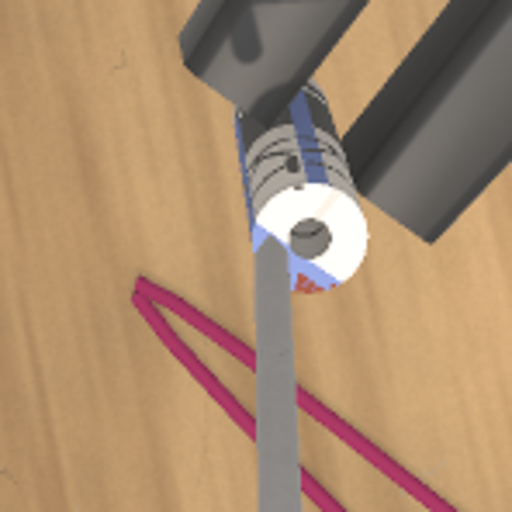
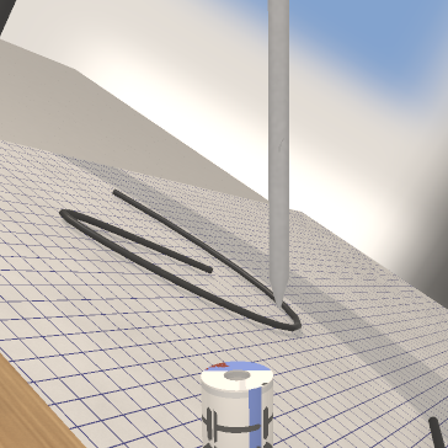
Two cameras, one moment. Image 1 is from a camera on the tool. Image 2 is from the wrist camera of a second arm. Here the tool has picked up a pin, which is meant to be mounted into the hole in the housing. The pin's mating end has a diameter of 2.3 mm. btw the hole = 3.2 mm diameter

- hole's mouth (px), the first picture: (310, 238)
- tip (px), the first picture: (270, 236)
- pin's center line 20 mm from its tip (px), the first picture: (275, 376)
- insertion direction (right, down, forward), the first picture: [-0.13, -0.22, 0.97]
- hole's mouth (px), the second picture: (237, 375)
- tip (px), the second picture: (279, 308)
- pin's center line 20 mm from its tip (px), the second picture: (278, 134)
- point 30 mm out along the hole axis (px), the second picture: (235, 121)
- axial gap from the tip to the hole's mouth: 8.6 mm
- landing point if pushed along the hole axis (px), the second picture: (278, 376)
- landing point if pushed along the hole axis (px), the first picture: (263, 194)

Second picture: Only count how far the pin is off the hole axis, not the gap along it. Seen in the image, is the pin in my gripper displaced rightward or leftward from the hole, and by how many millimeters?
Rightward, 5.0 mm

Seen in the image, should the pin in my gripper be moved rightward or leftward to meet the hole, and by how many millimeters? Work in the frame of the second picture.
Leftward, 5.0 mm

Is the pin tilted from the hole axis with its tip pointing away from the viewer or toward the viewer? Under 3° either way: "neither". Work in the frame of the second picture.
toward

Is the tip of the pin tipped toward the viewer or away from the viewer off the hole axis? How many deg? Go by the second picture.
5° toward

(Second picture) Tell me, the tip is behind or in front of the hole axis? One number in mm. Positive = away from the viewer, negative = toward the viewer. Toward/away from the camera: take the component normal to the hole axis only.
-0.5

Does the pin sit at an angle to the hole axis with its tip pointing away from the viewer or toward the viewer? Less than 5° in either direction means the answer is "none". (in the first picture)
none

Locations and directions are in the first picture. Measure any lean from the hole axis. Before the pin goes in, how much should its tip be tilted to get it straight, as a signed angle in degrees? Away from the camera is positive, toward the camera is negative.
+3°
